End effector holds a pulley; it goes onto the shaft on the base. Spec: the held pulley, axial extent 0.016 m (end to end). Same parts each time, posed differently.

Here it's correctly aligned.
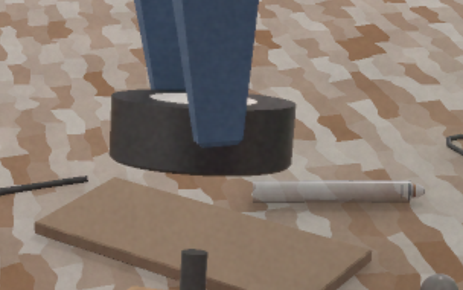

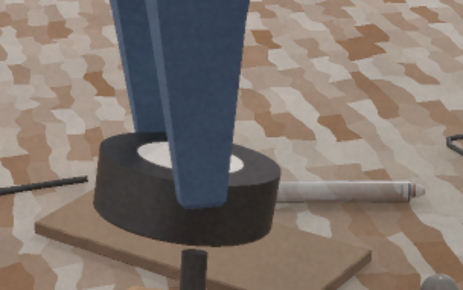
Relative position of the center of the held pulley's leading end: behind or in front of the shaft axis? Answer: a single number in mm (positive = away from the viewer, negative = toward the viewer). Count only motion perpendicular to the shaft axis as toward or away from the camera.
0
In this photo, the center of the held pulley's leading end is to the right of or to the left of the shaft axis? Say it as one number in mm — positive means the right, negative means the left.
-4

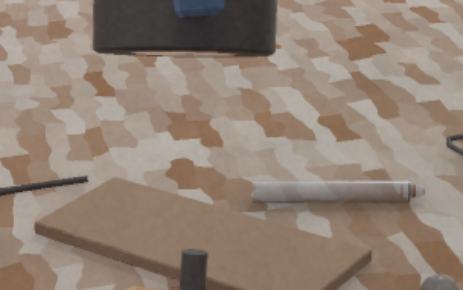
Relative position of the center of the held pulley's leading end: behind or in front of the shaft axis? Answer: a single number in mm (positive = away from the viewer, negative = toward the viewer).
8
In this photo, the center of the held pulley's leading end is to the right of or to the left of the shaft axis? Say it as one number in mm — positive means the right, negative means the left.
-6

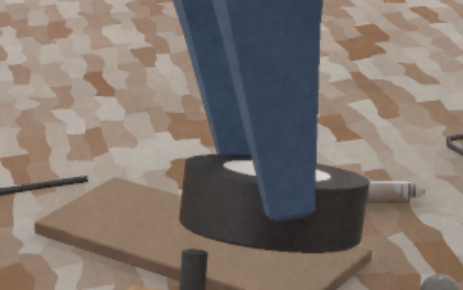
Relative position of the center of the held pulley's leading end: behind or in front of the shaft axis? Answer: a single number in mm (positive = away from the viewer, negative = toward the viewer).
-4
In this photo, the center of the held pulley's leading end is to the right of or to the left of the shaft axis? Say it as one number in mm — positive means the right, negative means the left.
19

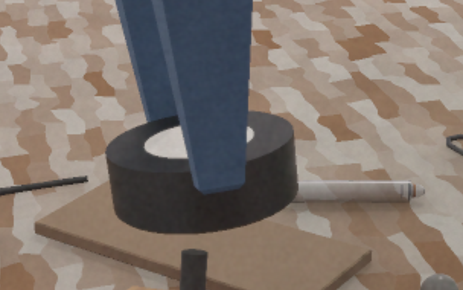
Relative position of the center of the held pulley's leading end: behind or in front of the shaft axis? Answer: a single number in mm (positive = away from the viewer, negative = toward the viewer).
-8
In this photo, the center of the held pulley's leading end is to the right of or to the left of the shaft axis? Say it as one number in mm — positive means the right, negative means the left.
2

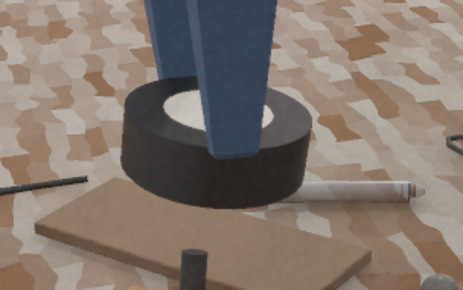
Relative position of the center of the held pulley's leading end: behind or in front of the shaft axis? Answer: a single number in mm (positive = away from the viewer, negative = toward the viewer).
-4
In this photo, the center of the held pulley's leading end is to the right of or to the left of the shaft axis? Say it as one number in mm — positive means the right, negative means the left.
3

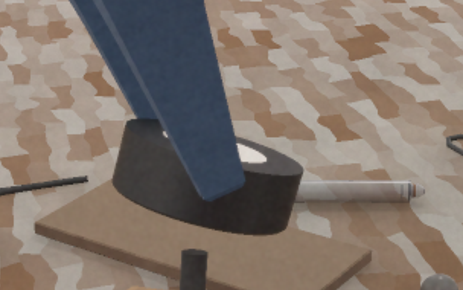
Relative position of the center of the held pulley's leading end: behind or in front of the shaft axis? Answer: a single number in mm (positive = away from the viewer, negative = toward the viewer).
-2
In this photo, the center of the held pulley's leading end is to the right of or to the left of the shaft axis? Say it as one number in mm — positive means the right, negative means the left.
0

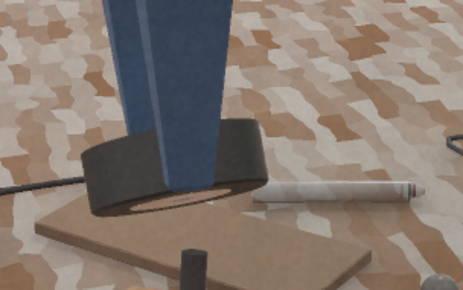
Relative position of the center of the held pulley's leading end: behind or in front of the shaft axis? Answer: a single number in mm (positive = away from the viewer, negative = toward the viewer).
-1
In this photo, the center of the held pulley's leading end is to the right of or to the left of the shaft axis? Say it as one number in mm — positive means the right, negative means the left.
-5
